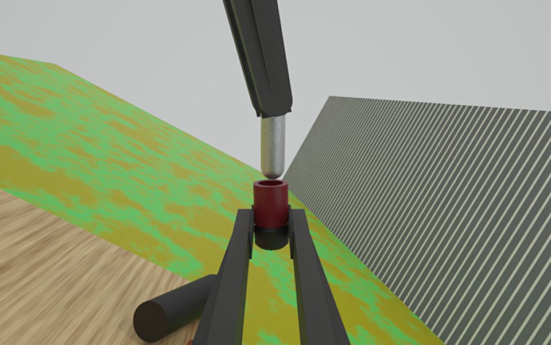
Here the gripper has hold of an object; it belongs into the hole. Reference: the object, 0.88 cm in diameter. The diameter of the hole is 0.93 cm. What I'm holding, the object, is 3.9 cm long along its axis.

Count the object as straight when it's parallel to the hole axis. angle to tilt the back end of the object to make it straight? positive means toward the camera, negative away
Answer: -5°

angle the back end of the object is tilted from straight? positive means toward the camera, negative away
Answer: +5°

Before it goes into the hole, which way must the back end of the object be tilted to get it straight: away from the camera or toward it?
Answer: The back end must be tilted 5° away from the camera.

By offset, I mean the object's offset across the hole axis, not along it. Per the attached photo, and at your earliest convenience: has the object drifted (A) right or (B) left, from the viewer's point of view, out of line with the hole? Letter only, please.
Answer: A
